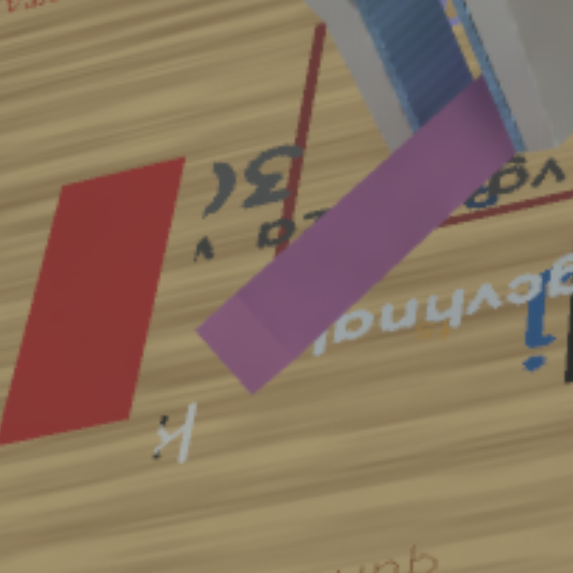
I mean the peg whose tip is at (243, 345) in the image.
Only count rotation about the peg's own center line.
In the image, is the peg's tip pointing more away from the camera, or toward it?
Toward

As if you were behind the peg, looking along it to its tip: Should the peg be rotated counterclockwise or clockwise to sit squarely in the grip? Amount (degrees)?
24 degrees counterclockwise

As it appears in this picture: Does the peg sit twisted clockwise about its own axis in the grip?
No

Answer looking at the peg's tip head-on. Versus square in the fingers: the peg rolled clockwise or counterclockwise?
Counterclockwise
